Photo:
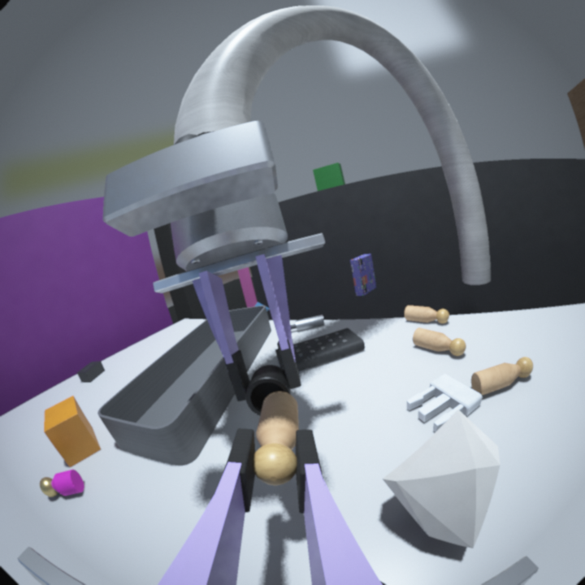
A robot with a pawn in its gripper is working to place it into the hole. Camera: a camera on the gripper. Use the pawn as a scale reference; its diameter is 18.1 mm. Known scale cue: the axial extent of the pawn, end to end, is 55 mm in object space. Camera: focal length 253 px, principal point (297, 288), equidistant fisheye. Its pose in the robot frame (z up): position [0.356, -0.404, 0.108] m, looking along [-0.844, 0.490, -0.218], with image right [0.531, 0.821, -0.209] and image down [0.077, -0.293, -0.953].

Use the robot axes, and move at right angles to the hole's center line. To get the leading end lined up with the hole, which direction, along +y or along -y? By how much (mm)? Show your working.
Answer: Move right ≈ -6.6 mm, along [0.49, 0.82, -0.31]
Move to the far side ≈ -3.8 mm, along [0.04, -0.37, -0.93]
y: -6.6 × 0.82 + -3.8 × -0.37 = -4.0 mm
Answer: 4.0 mm -y

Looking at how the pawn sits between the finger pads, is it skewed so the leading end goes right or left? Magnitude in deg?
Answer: 2° right

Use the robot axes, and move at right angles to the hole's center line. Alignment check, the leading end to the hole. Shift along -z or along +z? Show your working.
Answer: Move right ≈ -6.6 mm, along [0.49, 0.82, -0.31]
Move to the far side ≈ -3.8 mm, along [0.04, -0.37, -0.93]
z: -6.6 × -0.31 + -3.8 × -0.93 = 5.6 mm
Answer: +z

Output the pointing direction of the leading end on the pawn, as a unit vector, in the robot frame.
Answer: [-0.85, 0.48, -0.20]

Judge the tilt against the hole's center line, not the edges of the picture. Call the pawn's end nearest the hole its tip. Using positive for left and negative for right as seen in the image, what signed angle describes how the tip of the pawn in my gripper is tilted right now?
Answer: -2°

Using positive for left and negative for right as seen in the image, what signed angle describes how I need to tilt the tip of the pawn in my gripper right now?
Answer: 2°

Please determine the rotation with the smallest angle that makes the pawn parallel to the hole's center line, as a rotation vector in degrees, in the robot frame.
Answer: [-1, -1, 2]

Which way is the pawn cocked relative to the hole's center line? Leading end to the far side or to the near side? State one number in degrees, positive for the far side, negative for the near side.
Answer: -2

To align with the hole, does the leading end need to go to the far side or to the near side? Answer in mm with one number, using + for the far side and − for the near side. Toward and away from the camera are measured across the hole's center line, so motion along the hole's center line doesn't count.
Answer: -3.8

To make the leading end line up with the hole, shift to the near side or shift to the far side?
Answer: near side

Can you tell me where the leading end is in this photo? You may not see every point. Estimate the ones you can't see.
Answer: (280, 406)

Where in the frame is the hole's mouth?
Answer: (268, 398)

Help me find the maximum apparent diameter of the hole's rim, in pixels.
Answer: 36

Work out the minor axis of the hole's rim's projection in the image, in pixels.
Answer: 32

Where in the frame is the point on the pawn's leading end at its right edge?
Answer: (296, 407)

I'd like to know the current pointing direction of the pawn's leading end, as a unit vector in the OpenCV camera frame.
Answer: [-0.02, -0.02, 1.00]

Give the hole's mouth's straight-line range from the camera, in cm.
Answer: 13.5 cm

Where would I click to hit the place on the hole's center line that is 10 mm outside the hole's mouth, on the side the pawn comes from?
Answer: (267, 406)

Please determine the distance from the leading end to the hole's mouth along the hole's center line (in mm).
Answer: 0.5

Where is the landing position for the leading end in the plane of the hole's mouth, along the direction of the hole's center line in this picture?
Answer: (280, 406)
